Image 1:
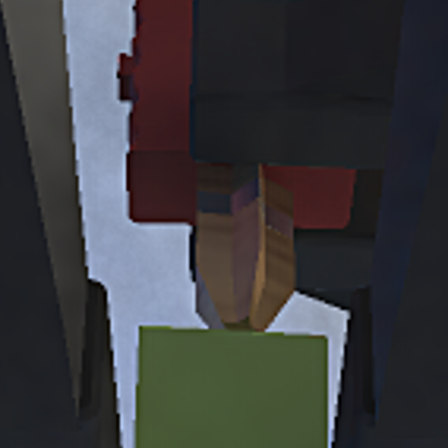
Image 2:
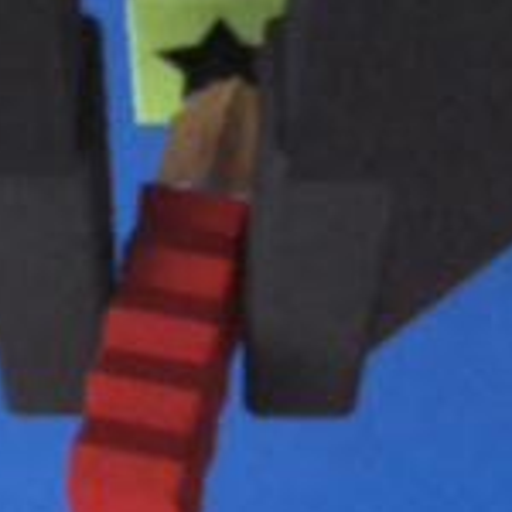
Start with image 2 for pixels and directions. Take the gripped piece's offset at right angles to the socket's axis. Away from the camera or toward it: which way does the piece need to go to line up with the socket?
away

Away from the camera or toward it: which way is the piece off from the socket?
toward

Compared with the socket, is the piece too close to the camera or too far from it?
Too close

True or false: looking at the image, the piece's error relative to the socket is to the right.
True

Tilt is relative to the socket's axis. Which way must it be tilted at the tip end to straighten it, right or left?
left

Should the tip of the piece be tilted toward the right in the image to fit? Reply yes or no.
no
